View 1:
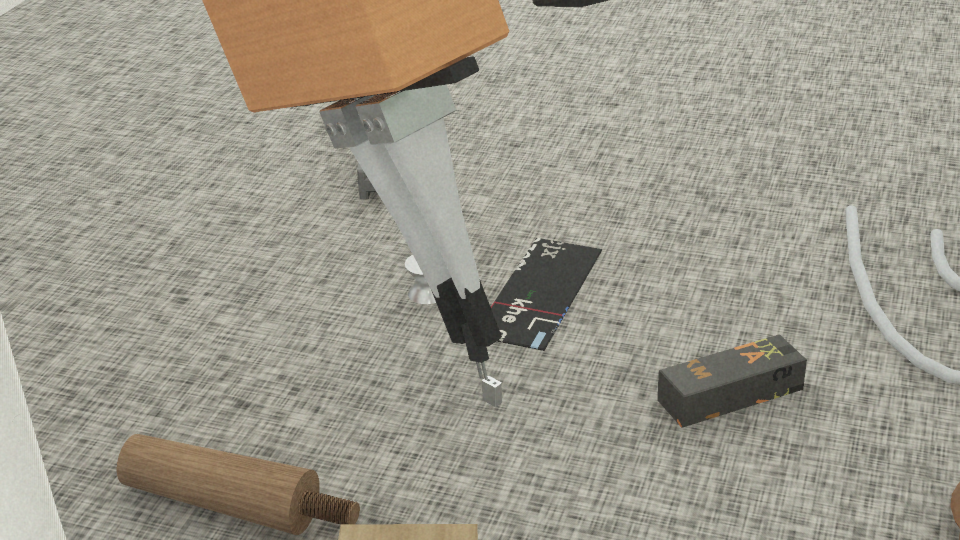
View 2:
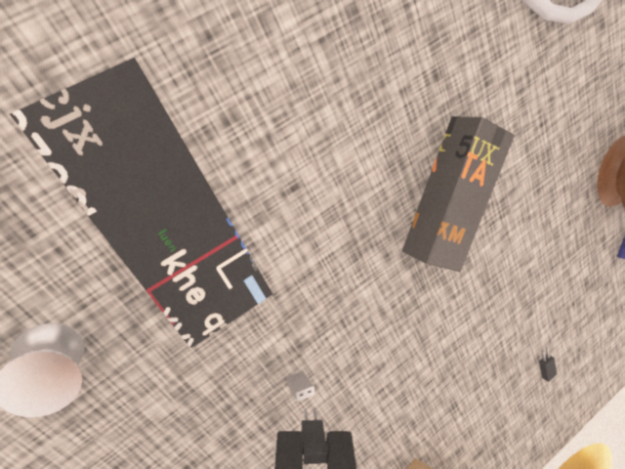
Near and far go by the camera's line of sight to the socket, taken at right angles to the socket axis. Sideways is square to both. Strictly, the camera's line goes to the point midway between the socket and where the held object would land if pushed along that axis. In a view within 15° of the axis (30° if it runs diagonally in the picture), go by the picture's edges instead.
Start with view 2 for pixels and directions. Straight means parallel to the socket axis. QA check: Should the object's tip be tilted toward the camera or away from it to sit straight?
The tip should be tilted 12.5° toward the camera.

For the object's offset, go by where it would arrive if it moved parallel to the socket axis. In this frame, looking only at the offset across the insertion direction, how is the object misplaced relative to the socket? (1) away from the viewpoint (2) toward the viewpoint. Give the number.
1

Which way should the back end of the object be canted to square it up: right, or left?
It should be canted right.

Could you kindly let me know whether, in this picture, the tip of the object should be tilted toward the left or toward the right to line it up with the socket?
The tip should be tilted toward the left.
